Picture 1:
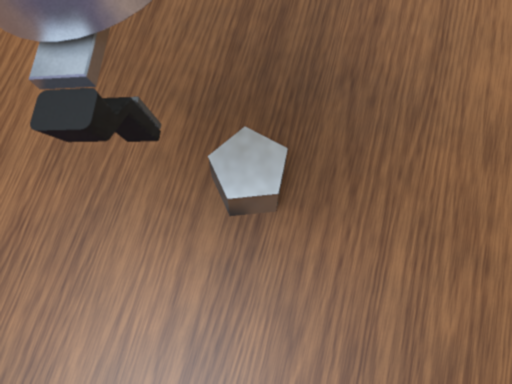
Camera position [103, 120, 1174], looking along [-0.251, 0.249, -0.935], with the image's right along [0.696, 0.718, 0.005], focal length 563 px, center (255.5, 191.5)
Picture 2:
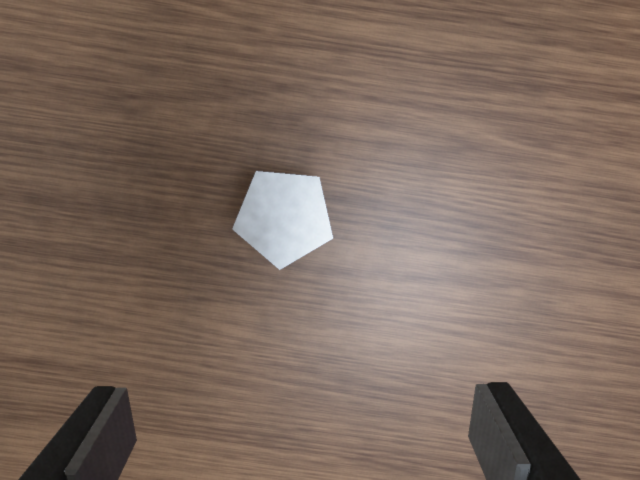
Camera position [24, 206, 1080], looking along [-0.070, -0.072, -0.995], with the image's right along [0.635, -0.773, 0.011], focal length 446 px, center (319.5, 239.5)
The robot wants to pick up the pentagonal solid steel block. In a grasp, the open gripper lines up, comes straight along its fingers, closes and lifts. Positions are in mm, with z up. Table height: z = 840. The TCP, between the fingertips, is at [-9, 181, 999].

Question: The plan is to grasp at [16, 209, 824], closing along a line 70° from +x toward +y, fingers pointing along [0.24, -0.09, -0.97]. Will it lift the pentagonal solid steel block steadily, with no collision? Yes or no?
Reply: No
